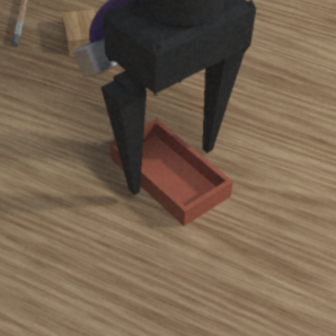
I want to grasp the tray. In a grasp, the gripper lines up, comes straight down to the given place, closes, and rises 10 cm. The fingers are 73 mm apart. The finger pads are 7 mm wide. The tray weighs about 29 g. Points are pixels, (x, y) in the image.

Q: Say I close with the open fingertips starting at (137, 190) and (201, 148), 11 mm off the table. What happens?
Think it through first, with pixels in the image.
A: Way in: clear.
The fingers overlap it by 7 mm from their tips.
Width at the pads: 51 mm
Once gripped, the pads press on it head-on.
Weight: about 29 g
Center of mass: (169, 172), 1 mm horizontally from the middle of where it's gripped
The pads can hold that.
Answer: It's held firmly, and lifts cleanly.
